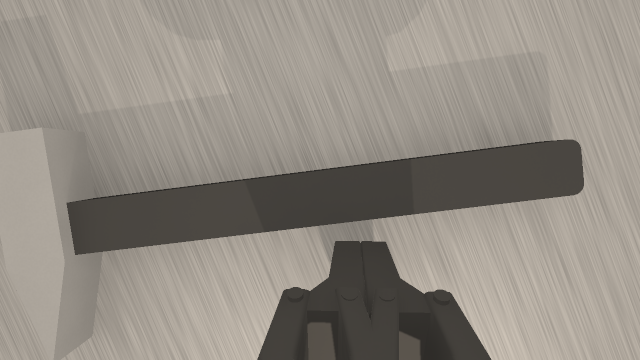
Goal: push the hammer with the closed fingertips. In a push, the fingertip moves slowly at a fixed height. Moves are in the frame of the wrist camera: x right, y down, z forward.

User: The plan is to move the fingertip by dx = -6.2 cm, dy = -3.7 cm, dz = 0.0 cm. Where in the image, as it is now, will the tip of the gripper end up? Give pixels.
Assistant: (189, 167)

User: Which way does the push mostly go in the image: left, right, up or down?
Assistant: left

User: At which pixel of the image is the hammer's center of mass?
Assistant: (85, 218)

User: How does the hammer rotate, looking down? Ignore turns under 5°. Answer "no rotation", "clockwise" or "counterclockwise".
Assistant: counterclockwise

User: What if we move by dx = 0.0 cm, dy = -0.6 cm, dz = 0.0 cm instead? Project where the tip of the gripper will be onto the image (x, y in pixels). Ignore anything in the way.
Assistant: (358, 250)
